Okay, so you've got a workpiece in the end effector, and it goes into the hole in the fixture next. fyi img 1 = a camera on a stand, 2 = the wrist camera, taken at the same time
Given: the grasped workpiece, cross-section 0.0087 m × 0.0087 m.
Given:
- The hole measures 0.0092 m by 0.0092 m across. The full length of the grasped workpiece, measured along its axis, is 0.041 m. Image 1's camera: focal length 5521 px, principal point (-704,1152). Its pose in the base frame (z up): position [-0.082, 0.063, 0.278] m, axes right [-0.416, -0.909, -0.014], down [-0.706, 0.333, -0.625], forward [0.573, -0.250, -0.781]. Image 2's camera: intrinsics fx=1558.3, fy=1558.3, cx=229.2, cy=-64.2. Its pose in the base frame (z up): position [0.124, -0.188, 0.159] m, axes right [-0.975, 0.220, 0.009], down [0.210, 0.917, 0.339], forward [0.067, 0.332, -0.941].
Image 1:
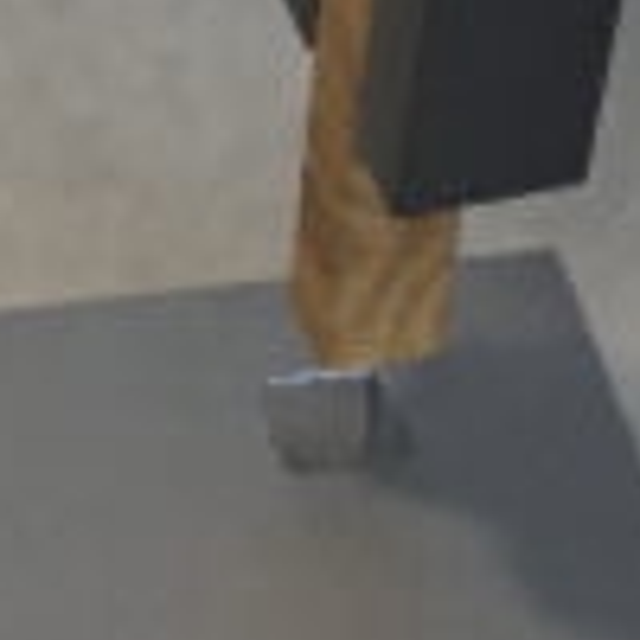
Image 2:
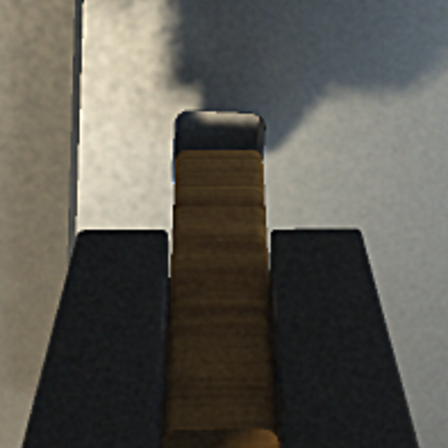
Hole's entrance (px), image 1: (333,421)
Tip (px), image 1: (365,320)
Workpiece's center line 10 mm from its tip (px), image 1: (379,209)
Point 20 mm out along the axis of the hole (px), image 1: (374,200)
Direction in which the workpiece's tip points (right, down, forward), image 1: [0.06, 0.62, 0.79]
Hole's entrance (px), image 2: (218,152)
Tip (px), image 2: (219,187)
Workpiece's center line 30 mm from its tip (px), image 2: (220,383)
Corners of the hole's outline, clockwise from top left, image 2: (176,110), (264,115), (258,193), (172,188)
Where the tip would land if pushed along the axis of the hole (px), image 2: (219,144)
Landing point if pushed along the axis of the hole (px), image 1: (347,420)
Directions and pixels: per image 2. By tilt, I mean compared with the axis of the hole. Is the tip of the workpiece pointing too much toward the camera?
Yes
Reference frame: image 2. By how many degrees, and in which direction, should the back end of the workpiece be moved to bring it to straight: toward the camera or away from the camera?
3°, toward the camera
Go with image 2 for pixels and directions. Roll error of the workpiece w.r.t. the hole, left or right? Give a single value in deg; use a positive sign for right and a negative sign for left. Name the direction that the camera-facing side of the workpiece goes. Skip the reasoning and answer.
-4
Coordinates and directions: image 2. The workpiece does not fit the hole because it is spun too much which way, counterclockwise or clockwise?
counterclockwise
